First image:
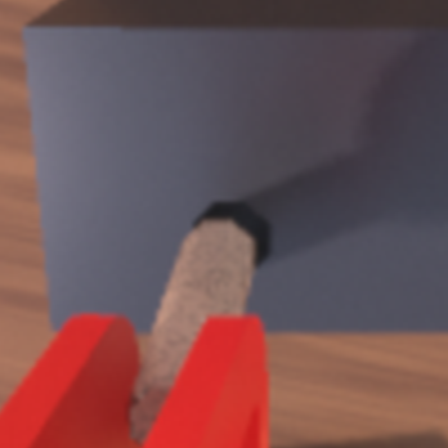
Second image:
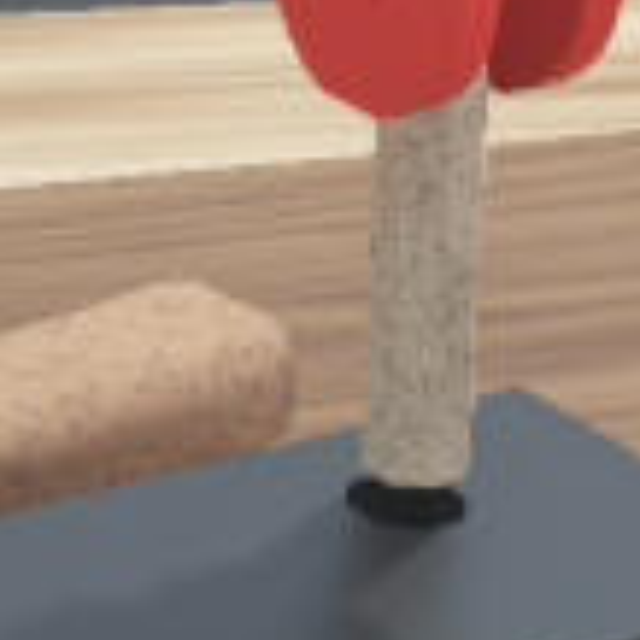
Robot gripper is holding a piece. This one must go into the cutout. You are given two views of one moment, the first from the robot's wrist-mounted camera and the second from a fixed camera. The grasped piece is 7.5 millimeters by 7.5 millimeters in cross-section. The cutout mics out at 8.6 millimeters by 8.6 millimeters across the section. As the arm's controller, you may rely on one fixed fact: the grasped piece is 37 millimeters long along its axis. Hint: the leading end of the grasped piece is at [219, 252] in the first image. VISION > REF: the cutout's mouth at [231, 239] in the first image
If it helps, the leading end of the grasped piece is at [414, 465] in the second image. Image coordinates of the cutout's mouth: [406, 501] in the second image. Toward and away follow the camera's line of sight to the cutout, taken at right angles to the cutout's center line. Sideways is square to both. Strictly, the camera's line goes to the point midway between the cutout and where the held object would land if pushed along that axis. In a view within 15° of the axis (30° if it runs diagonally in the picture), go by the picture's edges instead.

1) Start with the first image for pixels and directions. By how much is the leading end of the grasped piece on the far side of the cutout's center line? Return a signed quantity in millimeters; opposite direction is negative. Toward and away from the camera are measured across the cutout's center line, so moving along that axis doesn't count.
+1.1
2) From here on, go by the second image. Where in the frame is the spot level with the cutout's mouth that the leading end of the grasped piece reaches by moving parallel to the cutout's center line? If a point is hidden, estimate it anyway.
[411, 493]
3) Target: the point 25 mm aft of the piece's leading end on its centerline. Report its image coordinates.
[430, 143]
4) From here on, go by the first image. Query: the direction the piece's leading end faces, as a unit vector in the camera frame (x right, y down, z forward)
[-0.06, -0.36, 0.93]
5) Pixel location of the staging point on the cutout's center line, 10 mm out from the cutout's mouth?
[215, 272]
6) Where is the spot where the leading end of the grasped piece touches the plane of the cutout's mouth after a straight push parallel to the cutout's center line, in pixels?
[222, 245]
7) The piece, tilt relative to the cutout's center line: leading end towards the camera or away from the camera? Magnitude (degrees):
Towards, 1 deg
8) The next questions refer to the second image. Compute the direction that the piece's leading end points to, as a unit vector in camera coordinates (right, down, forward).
[0.01, 0.92, 0.40]
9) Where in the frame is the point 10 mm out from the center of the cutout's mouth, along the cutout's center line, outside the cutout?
[423, 375]
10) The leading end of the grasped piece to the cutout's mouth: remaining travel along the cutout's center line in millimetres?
2.3 mm
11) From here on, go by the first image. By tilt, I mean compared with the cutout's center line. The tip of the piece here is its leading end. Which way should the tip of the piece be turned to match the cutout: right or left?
Right
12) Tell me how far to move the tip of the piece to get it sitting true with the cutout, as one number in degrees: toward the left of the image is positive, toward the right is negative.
-4°
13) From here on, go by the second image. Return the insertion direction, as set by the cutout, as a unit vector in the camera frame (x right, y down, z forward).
[-0.07, 0.91, 0.40]
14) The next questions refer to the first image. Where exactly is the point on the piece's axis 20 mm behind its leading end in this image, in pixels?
[196, 335]
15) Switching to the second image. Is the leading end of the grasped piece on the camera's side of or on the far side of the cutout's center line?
Far side
